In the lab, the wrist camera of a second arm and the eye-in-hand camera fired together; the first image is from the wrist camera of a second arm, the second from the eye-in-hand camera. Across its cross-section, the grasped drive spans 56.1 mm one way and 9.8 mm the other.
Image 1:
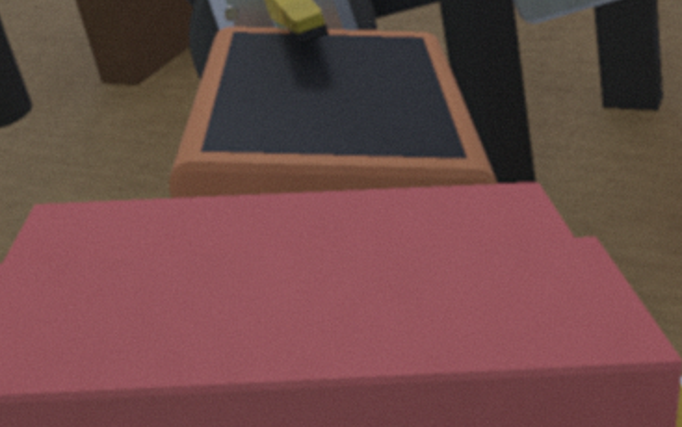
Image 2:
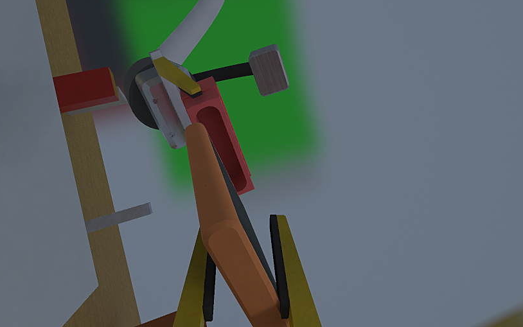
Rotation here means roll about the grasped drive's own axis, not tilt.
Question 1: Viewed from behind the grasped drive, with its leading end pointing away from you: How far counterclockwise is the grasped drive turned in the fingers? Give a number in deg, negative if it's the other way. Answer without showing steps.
20.9
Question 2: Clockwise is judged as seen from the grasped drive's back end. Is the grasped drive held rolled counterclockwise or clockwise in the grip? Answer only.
counterclockwise
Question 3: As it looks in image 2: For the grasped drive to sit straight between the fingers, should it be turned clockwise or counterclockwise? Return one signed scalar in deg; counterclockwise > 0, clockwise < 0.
-20.9
